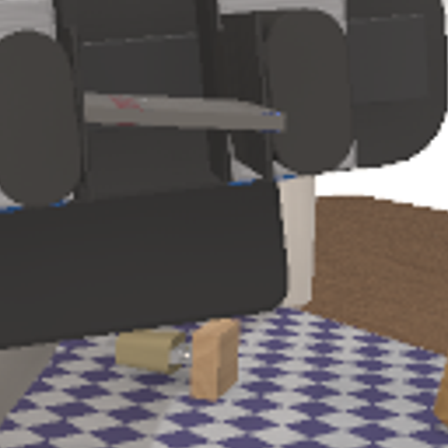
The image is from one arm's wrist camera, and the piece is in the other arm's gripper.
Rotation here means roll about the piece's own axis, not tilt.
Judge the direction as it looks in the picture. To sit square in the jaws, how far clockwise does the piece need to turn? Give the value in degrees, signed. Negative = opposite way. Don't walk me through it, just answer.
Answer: -8
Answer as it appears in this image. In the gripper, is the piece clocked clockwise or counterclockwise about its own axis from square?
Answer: Clockwise
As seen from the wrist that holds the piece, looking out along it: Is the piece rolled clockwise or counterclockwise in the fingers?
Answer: Counterclockwise
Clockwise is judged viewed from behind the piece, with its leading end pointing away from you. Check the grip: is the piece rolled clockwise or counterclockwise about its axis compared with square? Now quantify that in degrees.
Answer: Counterclockwise, 8°
